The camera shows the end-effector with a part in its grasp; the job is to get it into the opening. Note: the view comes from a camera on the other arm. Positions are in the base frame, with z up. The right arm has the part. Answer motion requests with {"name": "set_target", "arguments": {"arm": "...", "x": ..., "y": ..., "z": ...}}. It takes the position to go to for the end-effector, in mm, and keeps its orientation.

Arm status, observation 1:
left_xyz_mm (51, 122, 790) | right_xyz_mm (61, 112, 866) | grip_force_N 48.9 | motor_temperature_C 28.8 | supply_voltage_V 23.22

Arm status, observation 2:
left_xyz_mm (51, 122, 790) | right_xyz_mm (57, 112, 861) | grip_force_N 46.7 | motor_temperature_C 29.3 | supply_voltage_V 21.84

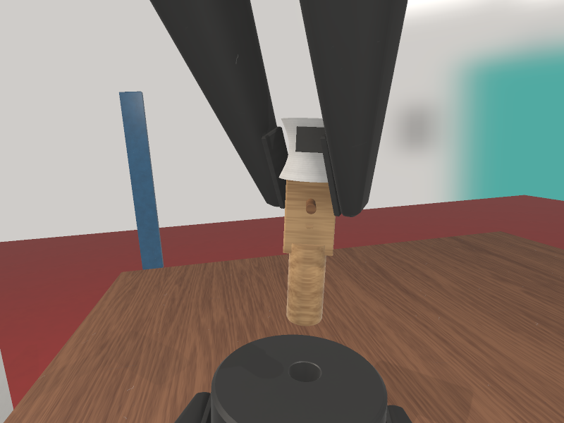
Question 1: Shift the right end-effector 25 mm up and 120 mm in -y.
{"name": "set_target", "arguments": {"arm": "right", "x": 57, "y": -8, "z": 886}}
